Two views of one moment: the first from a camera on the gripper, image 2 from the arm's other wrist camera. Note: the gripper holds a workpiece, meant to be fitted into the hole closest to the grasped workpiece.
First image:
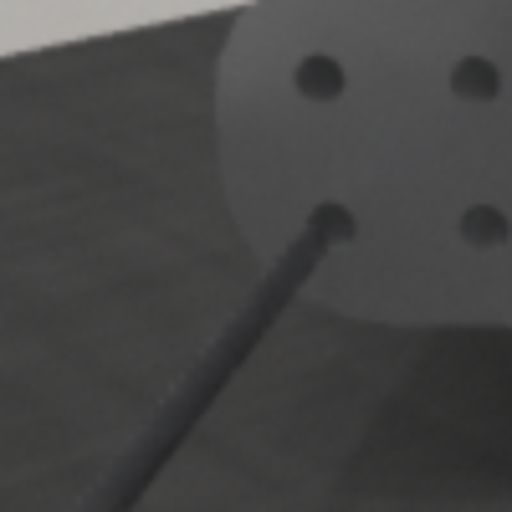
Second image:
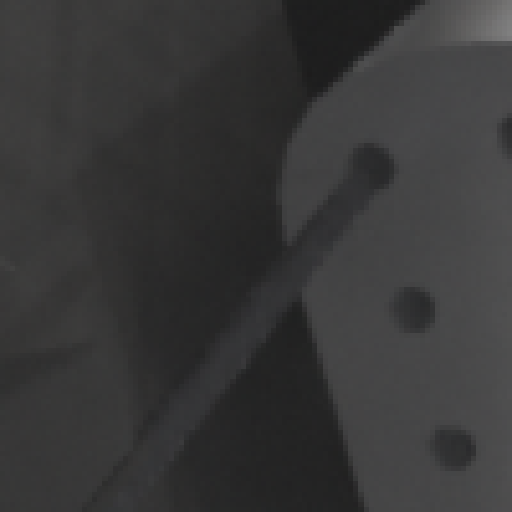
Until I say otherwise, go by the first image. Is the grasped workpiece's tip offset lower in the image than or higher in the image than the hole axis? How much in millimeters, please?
higher, 0.5 mm

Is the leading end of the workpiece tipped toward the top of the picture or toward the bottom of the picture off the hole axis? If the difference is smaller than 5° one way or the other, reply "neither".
neither

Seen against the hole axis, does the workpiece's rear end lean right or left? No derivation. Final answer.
right

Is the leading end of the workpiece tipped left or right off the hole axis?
left
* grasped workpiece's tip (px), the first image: (325, 225)
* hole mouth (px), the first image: (331, 226)
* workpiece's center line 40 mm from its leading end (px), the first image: (120, 485)
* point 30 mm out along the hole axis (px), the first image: (168, 406)
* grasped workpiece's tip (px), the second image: (372, 170)
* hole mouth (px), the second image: (370, 168)
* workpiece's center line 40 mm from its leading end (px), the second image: (165, 430)
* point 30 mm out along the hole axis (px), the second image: (220, 327)
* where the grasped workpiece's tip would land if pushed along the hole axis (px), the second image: (376, 166)
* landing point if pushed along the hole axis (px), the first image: (330, 220)
